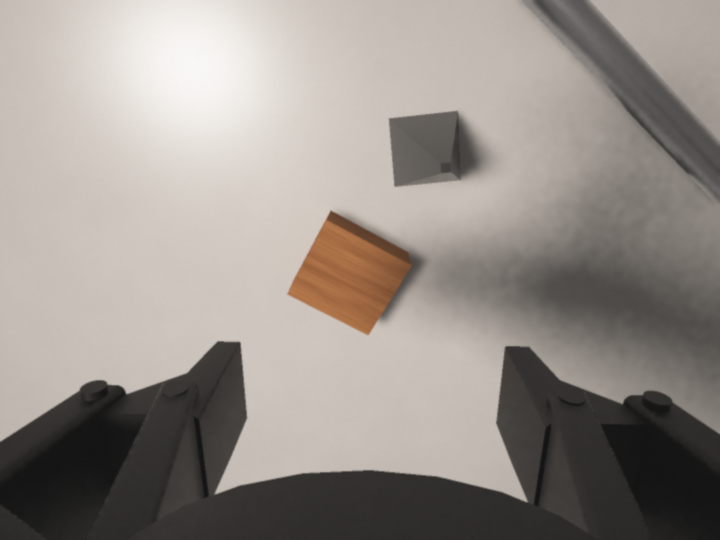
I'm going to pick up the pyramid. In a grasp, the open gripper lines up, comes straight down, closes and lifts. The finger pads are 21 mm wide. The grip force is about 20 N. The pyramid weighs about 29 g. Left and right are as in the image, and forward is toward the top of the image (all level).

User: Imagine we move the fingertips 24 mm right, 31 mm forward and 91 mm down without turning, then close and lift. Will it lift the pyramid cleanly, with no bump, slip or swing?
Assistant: Yes
